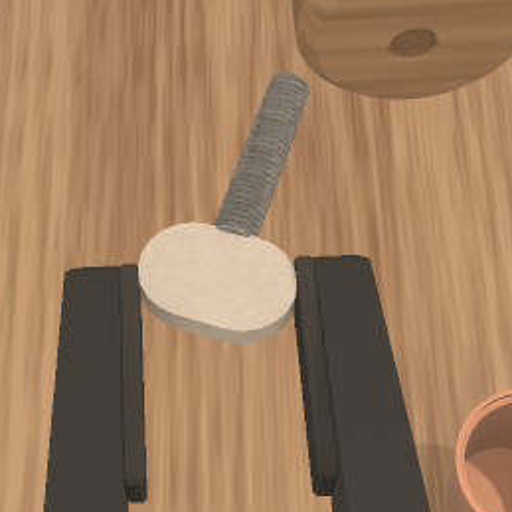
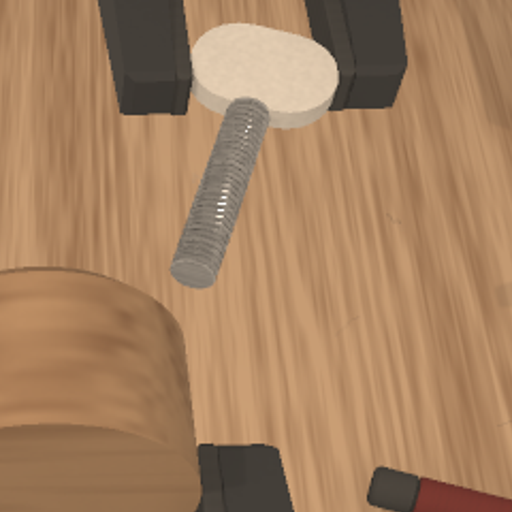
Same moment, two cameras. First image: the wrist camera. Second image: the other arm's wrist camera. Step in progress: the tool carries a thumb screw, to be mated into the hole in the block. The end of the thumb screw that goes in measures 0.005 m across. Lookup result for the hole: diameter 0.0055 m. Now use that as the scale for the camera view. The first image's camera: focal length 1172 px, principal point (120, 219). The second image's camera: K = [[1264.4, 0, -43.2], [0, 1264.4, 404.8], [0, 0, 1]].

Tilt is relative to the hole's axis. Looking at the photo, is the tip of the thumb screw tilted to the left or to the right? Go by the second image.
To the left.
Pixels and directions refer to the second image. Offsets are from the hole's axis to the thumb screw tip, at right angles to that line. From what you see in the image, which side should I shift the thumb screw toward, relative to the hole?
The left
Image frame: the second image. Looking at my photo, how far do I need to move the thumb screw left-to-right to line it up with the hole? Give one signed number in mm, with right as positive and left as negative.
-15.8 mm
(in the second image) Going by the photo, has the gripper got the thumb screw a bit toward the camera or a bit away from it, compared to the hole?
A bit toward the camera, 0.8 mm.
